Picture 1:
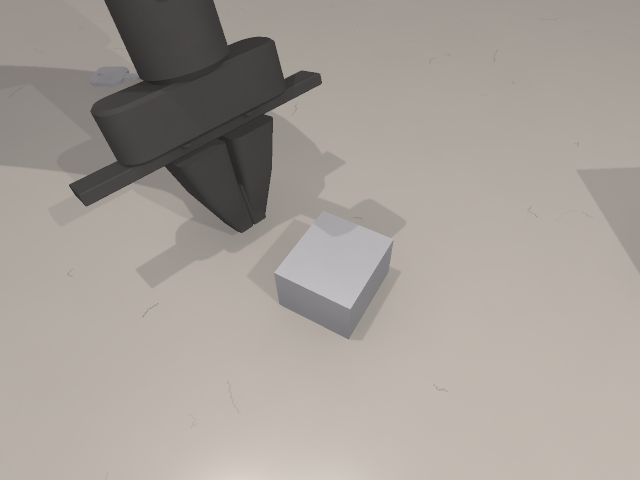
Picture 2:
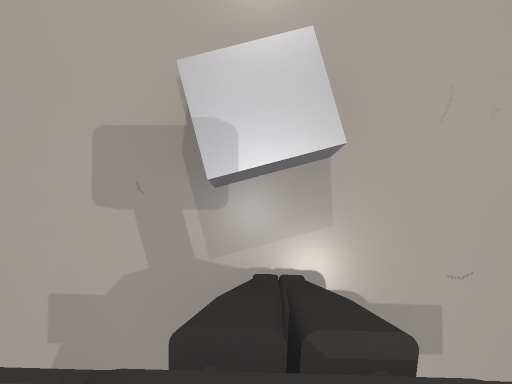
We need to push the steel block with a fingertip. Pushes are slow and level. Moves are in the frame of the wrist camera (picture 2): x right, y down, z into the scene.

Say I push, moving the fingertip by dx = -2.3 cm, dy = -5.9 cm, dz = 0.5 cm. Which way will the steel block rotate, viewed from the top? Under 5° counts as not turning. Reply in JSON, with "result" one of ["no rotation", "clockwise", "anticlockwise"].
{"result": "clockwise"}
